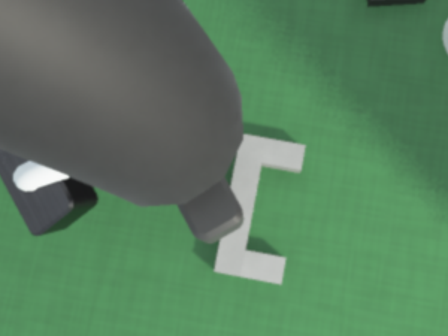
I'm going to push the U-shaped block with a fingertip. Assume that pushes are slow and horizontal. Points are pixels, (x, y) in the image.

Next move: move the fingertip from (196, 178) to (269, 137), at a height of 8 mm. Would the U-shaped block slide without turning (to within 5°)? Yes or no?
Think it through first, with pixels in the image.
In the image, it goes mostly right.
The center of mass is at (252, 206).
The push's line passes above the center of mass.
Pushing right, above the center of mass, turns it clockwise.
Answer: No
